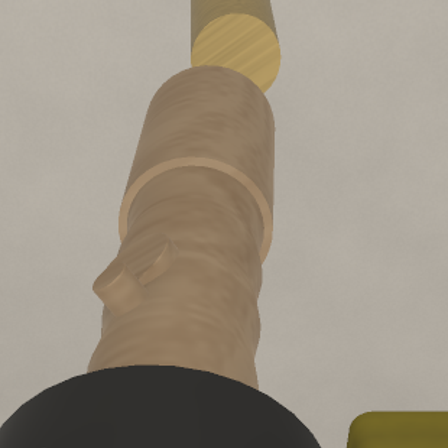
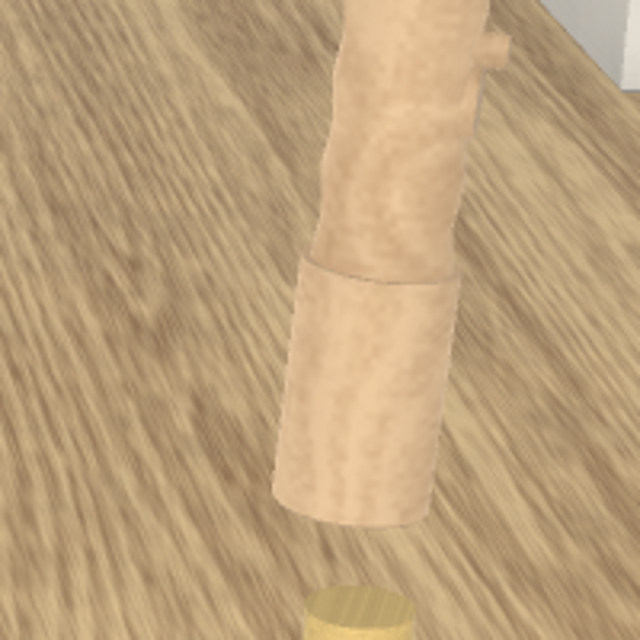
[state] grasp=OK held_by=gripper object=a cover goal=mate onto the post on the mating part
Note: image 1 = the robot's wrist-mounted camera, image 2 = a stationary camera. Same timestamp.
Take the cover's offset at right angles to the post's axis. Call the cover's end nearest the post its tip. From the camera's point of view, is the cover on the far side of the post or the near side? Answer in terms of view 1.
The far side
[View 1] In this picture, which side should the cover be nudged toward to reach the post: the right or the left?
It should be nudged toward the right.
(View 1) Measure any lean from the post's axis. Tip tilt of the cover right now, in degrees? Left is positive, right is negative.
-4.4°
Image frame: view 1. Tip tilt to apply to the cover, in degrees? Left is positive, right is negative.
+4.4°
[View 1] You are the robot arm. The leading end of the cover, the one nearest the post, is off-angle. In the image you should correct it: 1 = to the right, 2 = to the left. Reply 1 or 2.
2
